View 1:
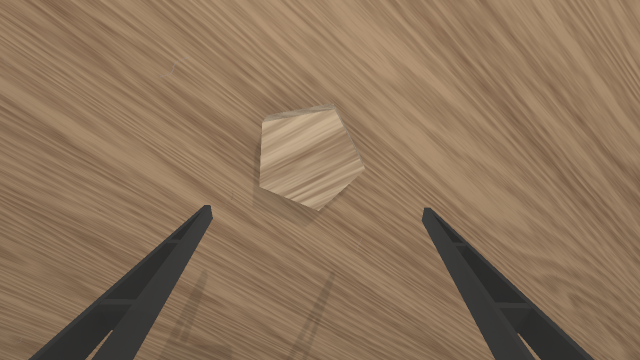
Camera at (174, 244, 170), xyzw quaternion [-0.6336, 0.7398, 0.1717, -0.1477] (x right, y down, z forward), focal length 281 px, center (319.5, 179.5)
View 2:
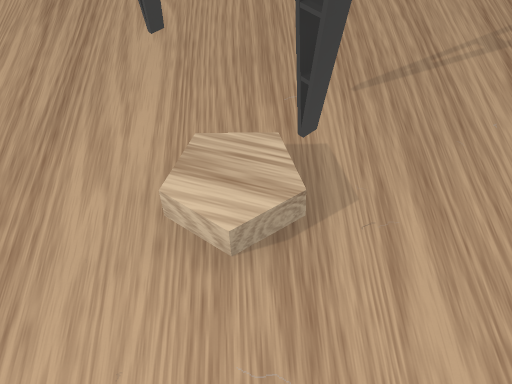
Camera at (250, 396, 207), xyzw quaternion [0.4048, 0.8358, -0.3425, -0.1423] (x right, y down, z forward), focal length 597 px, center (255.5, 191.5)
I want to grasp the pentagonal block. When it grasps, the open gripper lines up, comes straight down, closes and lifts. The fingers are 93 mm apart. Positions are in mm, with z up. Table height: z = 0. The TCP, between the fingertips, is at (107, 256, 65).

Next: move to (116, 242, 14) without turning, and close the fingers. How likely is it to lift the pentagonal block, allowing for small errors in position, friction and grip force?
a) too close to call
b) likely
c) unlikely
a

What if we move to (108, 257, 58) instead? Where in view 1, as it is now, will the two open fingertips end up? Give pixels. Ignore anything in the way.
(214, 202) and (415, 205)

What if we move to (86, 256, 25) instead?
(246, 205) and (400, 207)

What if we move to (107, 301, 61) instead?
(121, 219) and (322, 222)

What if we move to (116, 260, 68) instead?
(192, 198) and (414, 201)

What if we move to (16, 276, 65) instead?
(228, 347) and (386, 348)

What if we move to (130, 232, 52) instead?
(257, 144) and (468, 147)

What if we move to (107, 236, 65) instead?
(255, 206) and (468, 209)
